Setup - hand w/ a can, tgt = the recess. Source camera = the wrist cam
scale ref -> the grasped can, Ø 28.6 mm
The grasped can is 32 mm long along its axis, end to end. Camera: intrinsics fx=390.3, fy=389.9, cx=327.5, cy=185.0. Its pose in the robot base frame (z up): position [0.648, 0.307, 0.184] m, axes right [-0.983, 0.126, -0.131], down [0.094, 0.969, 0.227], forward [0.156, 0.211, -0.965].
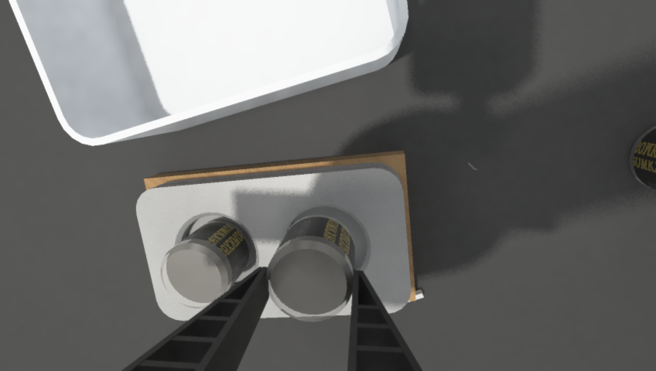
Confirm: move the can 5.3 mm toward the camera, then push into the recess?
No. That move goes the wrong way. Swing the can's rear end 2° left, pivoting on its leading end. Move the can 5.3 mm away from the camera. Then guide it straight in.

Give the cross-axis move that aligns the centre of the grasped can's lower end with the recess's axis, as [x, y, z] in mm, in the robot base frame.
[0.6, 5.7, 0.0]

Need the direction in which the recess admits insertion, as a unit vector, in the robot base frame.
[0.00, 0.00, -1.00]

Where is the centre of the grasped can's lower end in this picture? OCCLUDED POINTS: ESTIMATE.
(319, 247)

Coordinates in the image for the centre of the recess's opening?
(324, 248)

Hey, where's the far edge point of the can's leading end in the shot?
(309, 274)

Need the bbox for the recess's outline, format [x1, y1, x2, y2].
[283, 208, 366, 286]

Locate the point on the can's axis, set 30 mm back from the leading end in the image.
(309, 282)

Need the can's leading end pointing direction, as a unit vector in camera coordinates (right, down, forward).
[0.09, -0.22, 0.97]

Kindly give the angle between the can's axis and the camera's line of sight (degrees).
23°

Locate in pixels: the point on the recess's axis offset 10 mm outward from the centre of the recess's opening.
(321, 257)

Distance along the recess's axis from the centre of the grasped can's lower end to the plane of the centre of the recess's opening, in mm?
13.5 mm

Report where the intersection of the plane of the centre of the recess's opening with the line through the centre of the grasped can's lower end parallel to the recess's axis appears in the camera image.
(324, 235)

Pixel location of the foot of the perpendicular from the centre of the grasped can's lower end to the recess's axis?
(319, 260)

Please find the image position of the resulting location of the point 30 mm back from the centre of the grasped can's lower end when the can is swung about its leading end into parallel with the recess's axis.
(305, 282)
